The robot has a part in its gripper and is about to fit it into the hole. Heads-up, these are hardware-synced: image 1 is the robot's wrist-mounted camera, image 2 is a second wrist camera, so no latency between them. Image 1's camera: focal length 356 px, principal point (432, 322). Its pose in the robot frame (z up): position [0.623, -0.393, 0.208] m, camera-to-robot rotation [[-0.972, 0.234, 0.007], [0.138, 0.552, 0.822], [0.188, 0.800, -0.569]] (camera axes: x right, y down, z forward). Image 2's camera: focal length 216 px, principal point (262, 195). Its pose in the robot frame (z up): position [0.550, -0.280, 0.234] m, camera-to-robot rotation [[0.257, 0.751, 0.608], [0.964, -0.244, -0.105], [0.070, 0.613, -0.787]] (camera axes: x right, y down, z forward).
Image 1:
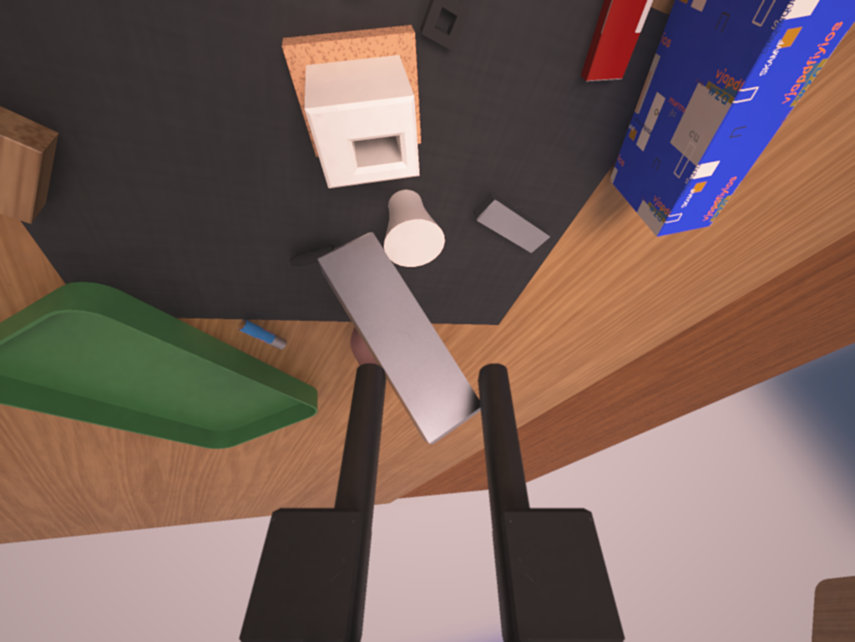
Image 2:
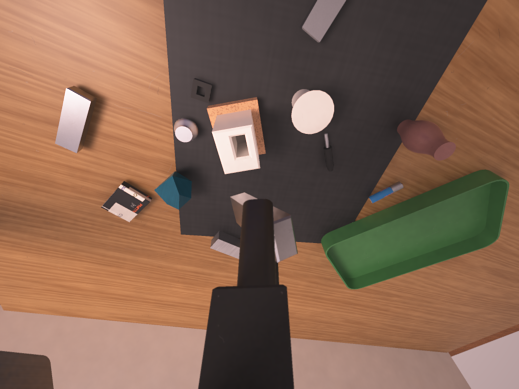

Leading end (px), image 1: (345, 250)
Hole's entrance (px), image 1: (378, 154)
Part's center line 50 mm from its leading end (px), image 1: (426, 381)
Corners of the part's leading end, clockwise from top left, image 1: (319, 256), (368, 232), (369, 245), (322, 268)
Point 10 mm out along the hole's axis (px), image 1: (380, 166)
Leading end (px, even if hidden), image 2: (240, 207)
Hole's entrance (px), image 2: (240, 147)
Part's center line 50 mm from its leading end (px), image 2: (269, 228)
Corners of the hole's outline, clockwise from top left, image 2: (231, 137), (245, 135), (249, 156), (236, 158)
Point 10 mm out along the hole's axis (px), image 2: (240, 152)
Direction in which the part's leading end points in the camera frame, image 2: [-0.39, -0.17, 0.91]
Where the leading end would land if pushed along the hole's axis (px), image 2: (240, 164)
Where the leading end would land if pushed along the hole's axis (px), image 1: (338, 151)

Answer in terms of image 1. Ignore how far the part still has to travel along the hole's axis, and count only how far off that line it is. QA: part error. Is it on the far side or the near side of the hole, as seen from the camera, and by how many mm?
Near side, 2 mm

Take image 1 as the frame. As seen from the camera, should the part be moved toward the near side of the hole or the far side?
far

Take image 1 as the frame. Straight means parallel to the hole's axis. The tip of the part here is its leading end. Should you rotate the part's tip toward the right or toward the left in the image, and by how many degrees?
Toward the right, 23.4°

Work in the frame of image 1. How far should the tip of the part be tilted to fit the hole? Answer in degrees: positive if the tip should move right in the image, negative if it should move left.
+23.4°

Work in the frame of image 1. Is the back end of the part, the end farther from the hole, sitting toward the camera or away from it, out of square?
Away from it

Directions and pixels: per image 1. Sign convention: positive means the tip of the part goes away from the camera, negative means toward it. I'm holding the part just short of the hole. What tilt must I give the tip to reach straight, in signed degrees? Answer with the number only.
23.5

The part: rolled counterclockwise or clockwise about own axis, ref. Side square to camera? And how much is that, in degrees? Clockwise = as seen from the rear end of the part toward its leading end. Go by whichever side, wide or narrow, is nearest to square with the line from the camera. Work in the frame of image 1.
Clockwise, 10.1 deg

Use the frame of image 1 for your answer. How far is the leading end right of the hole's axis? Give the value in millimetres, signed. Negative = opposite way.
-17

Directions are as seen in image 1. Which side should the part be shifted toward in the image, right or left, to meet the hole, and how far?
Right, 17 mm

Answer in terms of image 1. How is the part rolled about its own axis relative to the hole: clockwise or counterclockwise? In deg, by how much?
Clockwise, 2.8 deg

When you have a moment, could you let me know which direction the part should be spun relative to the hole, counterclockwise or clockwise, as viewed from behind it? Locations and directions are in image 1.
Counterclockwise
